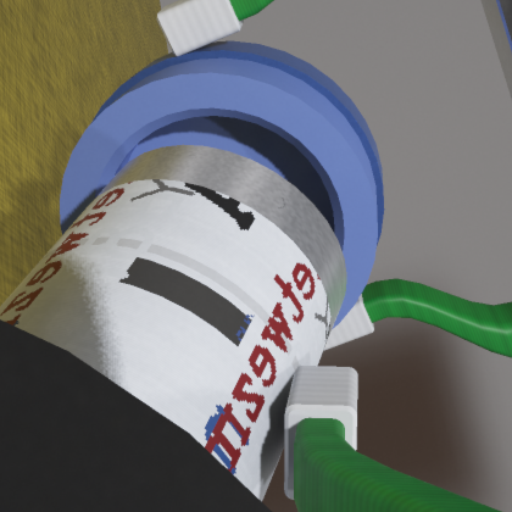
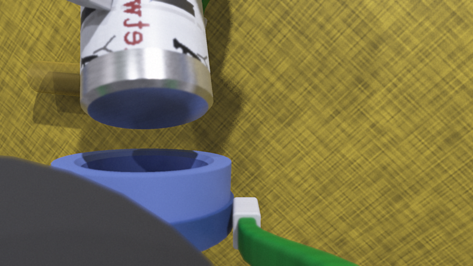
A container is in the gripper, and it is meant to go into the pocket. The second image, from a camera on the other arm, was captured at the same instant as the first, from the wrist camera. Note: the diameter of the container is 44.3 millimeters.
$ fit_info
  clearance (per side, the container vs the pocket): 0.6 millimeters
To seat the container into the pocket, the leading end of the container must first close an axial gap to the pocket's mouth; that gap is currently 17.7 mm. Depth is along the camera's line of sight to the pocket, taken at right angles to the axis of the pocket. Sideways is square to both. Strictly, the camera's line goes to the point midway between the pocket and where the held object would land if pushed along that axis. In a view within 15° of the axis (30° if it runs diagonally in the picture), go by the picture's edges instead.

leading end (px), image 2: (151, 111)

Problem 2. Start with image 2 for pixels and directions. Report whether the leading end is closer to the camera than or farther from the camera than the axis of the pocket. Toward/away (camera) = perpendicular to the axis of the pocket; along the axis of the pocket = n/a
closer

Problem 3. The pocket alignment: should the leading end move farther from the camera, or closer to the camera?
farther
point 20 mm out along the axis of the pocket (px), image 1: (198, 277)

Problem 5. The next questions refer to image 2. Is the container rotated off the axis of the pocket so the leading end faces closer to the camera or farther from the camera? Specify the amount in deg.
closer, 21°

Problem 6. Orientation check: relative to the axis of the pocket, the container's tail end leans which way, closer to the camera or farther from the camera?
farther
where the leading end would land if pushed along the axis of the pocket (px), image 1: (242, 209)
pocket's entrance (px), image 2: (148, 159)

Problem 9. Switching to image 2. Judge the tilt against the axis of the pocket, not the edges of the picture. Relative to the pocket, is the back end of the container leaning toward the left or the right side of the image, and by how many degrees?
Toward the left side, 4 degrees
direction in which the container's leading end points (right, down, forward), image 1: [0.27, -0.61, 0.74]
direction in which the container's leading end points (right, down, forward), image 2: [0.13, 0.96, -0.26]
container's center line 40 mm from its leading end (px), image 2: (145, 14)
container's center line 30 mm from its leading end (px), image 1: (148, 377)
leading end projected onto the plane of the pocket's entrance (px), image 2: (150, 162)
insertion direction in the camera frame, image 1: [0.02, -0.40, 0.92]
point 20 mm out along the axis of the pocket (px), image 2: (148, 105)
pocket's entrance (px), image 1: (218, 231)
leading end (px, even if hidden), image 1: (227, 247)
